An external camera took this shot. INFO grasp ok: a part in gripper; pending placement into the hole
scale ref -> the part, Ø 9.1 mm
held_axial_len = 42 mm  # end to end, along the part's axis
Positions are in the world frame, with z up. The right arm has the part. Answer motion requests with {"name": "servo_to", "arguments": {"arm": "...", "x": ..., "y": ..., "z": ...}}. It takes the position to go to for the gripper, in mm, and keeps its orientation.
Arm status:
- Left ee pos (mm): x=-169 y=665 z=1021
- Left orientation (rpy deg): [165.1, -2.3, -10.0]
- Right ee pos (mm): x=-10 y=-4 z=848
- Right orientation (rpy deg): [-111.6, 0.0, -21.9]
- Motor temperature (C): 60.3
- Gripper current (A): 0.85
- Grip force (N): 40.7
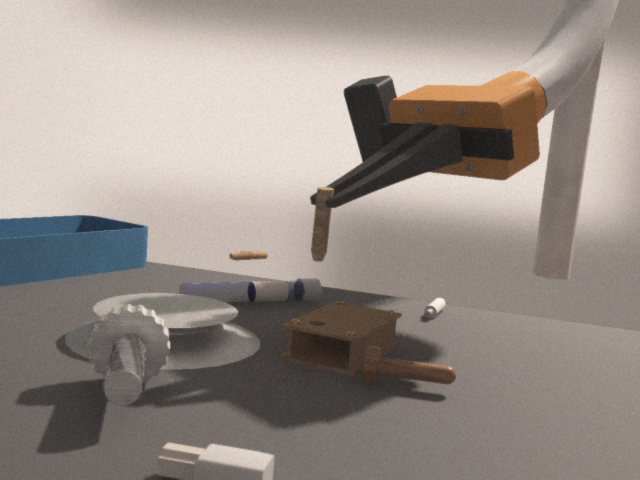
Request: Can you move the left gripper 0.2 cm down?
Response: {"name": "servo_to", "arguments": {"arm": "left", "x": -169, "y": 665, "z": 1019}}
